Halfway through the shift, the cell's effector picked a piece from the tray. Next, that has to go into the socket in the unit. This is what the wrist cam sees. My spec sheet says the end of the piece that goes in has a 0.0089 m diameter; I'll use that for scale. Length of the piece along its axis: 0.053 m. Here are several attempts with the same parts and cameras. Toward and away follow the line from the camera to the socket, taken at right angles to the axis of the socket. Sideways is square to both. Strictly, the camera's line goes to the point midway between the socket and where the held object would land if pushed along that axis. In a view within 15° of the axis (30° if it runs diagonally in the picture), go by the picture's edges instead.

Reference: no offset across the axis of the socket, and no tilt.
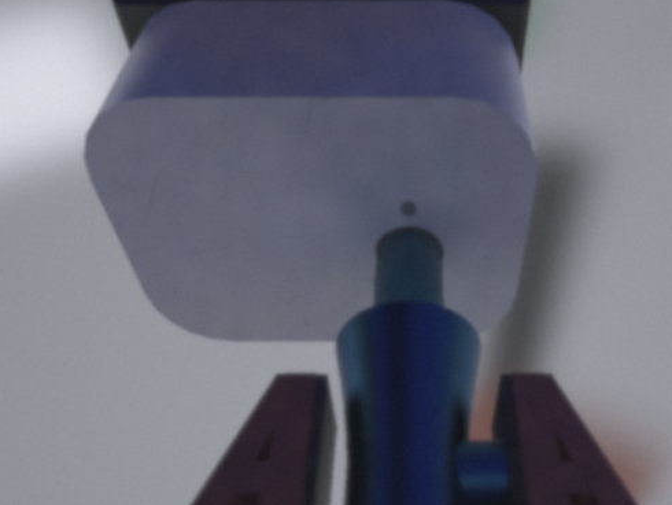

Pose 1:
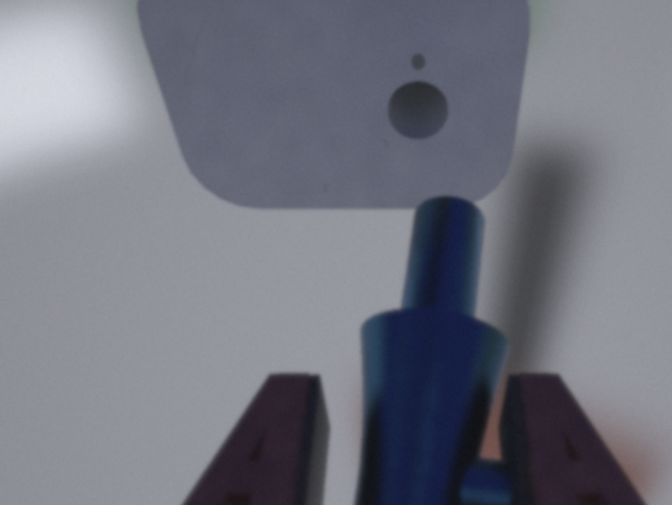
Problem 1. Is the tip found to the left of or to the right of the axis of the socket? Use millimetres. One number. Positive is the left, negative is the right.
-3.9

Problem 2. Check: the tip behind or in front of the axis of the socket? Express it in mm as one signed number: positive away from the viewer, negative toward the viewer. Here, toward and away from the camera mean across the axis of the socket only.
-1.7

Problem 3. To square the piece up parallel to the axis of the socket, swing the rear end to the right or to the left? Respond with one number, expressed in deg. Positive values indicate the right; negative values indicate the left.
8
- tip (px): x=449, y=217
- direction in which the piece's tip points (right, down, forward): [0.12, -0.94, 0.32]

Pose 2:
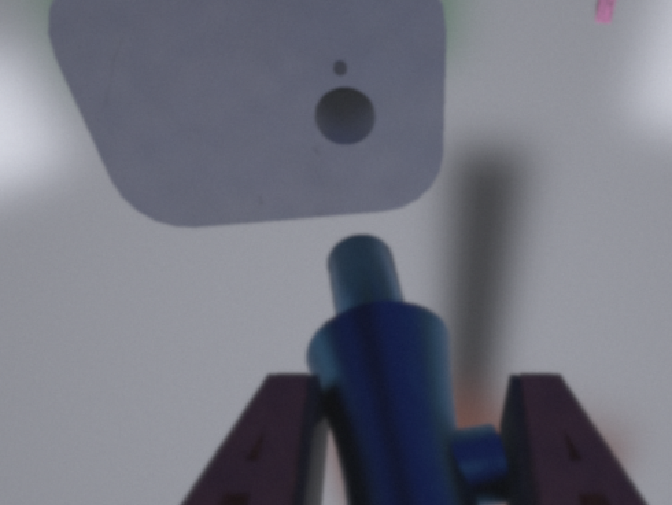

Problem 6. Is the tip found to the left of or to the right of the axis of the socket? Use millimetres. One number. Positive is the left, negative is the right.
0.0

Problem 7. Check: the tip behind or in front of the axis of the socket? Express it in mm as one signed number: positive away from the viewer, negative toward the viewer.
5.1

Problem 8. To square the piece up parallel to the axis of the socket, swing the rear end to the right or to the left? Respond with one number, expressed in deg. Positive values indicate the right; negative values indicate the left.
-4
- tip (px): x=359, y=259
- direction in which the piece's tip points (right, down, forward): [-0.19, -0.78, 0.59]

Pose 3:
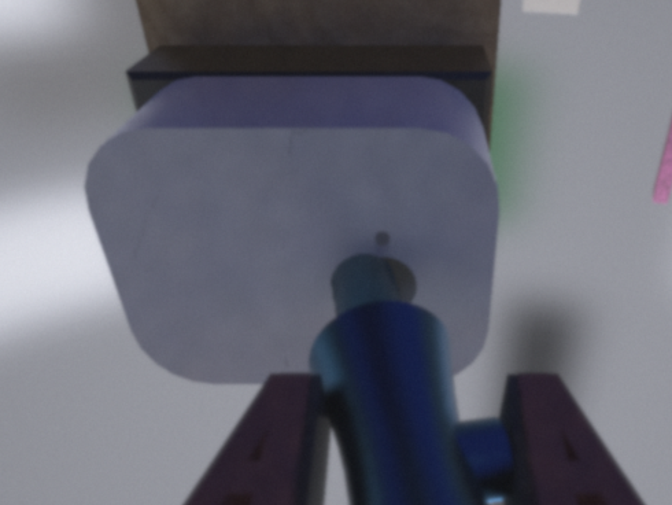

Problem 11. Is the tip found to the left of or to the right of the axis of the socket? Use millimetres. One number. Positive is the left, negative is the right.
3.1

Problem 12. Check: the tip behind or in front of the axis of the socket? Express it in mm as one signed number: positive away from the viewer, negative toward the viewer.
-1.3

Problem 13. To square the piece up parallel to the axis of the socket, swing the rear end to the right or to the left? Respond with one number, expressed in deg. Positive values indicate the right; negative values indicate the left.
-11
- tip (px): x=362, y=280
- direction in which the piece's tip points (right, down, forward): [-0.19, -0.69, 0.70]

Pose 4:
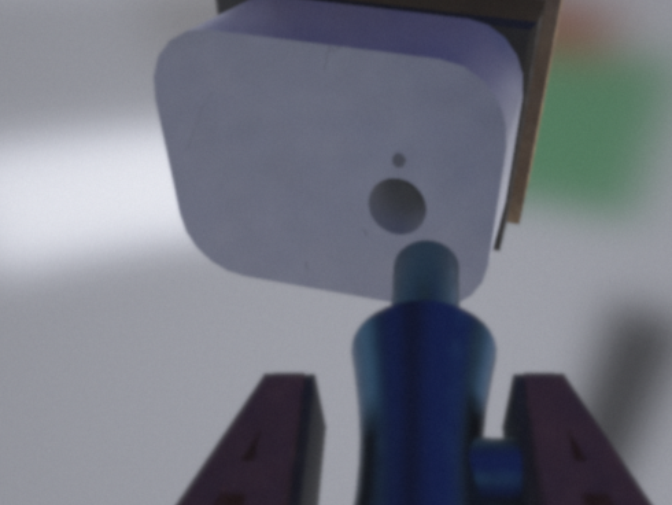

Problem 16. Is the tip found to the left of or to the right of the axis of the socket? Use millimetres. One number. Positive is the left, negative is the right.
-7.4

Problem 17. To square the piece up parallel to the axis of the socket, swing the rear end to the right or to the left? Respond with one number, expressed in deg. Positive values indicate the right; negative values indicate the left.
-13
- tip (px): x=426, y=265
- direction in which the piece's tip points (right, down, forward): [0.03, -0.76, 0.65]

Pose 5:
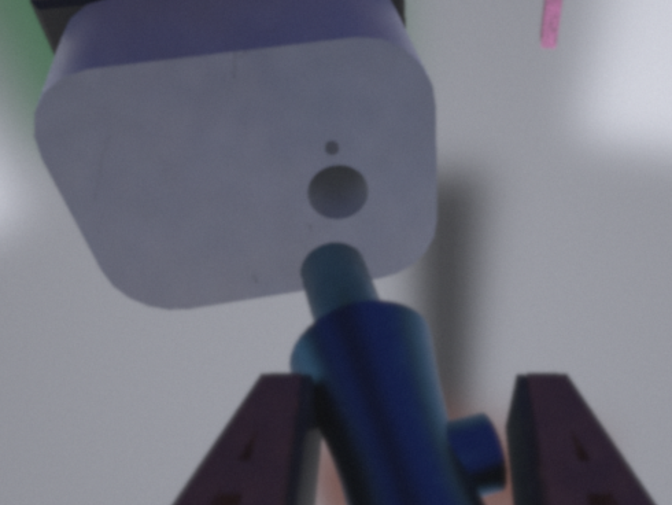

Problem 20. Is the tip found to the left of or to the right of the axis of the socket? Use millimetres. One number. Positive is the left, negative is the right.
3.0

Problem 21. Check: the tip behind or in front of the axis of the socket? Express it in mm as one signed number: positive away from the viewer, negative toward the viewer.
0.0

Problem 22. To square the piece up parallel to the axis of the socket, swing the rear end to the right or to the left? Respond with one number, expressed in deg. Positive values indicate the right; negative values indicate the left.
-5
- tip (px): x=332, y=268
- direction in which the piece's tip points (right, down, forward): [-0.29, -0.74, 0.61]

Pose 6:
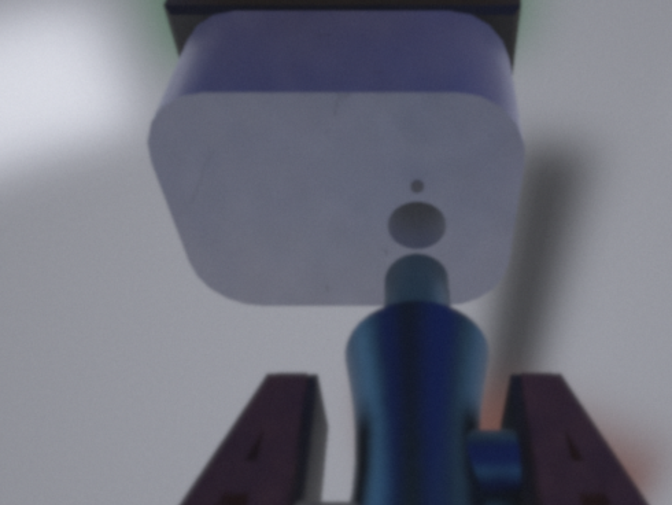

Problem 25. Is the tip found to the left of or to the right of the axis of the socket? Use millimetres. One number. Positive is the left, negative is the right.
0.1

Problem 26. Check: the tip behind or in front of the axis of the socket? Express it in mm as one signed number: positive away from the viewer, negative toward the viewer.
-3.2

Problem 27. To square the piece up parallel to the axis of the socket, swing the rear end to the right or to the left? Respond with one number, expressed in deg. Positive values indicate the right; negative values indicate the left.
0
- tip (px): x=416, y=279
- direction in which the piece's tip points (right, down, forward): [0.00, -0.69, 0.72]
